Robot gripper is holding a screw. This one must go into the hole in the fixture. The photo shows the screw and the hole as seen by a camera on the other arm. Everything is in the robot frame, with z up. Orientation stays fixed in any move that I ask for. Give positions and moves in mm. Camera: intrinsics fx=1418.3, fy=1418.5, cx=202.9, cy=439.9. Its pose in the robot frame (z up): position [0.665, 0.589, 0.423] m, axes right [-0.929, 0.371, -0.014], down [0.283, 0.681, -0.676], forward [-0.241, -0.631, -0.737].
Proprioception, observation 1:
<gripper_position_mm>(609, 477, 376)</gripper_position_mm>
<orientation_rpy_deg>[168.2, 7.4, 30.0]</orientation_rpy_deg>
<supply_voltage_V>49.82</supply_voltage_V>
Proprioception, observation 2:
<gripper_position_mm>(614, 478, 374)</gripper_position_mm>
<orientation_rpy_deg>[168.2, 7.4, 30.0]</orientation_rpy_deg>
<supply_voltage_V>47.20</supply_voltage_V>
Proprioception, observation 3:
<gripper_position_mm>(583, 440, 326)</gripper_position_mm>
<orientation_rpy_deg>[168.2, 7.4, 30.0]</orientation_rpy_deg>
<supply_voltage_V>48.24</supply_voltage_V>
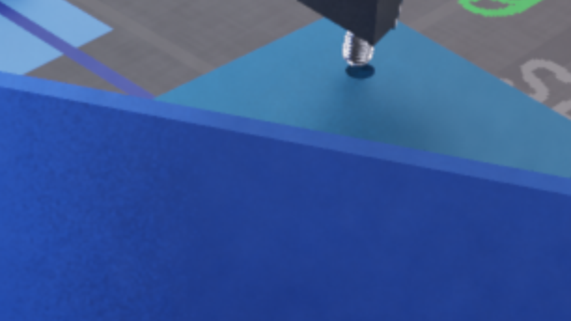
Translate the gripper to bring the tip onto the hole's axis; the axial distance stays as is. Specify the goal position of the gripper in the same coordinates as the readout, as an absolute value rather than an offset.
(582, 440, 326)
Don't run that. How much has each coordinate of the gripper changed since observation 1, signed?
(-26, -37, -50)
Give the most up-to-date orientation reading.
[168.2, 7.4, 30.0]
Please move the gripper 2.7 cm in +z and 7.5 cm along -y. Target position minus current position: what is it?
(0, -75, 27)
